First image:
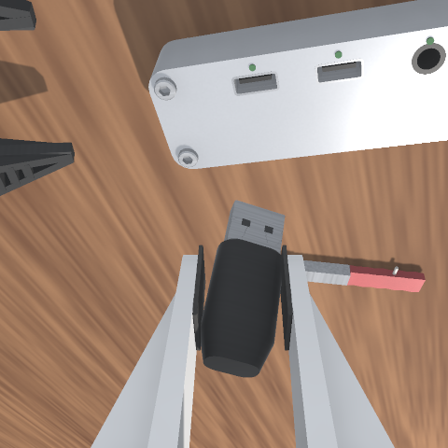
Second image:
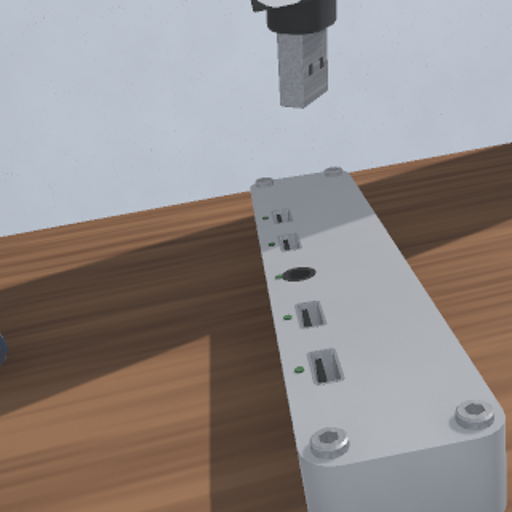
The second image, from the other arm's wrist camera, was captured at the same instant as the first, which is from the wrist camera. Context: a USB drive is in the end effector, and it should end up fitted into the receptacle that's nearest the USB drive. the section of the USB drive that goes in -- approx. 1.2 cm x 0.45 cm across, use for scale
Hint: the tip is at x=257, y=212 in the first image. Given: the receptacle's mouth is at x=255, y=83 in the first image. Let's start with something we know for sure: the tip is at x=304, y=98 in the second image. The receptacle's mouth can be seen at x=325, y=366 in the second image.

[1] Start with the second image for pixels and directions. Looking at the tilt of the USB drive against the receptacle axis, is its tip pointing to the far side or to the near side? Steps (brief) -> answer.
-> If it were straight, the USB drive would be seen about 80° from end-on
It's seen about 75° from end-on
Its back end leans 80 - 75 = 5° to the near side, so its tip points to the far side
Answer: Far side
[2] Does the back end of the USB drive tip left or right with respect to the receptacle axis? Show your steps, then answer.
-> Tip at x=304, y=98
10 mm back along its center line: x=303, y=38
If it were straight, that would be at x=296, y=38
The difference has a component of 5.9 px right
At about 5.95 px/mm, that's 5.9 / 5.95 = 1.0 mm
Its back end leans asin(1.0 / 10) = 6° that way, so its tip points left
Answer: Right
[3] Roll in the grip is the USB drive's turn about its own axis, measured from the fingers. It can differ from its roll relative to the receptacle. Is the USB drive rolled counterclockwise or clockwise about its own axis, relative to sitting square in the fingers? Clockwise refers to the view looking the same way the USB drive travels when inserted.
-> Clockwise
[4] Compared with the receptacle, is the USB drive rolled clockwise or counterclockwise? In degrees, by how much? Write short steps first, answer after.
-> Across its tip, its midline runs from x=292, y=97 to x=317, y=99
Matched to the receptacle, that would run from x=292, y=99 to x=317, y=98
So it's rolled about 28° clockwise
Answer: Clockwise, 28°
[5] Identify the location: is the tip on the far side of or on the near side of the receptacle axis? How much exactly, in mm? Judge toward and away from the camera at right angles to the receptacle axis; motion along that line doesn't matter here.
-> Far side, 2.7 mm
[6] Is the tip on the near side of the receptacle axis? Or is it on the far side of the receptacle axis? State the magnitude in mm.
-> Far side, 2.7 mm
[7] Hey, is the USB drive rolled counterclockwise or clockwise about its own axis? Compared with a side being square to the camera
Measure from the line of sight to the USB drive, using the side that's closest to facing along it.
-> Clockwise
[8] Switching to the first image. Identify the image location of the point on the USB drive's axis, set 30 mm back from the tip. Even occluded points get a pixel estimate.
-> x=237, y=328
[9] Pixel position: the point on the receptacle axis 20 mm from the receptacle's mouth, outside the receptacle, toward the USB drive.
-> x=251, y=121
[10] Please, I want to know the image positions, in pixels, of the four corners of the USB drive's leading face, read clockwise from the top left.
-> x=235, y=198, x=285, y=214, x=278, y=225, x=230, y=210
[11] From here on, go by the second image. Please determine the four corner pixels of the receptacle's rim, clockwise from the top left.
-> x=309, y=353, x=332, y=349, x=341, y=379, x=317, y=383
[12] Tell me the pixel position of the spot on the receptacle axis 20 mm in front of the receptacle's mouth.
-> x=312, y=276
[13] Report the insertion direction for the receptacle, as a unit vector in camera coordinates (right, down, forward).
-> [0.11, 0.89, 0.45]
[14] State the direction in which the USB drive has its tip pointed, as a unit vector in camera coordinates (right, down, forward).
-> [0.00, 0.85, 0.52]
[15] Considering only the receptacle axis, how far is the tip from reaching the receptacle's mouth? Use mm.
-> 52.5 mm
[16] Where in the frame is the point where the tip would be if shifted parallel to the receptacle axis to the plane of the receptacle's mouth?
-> x=339, y=357
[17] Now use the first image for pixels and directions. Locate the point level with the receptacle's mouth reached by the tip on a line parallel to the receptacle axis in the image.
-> x=265, y=92
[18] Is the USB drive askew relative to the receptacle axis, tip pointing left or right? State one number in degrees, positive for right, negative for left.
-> 4
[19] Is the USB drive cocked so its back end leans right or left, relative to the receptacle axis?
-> Left
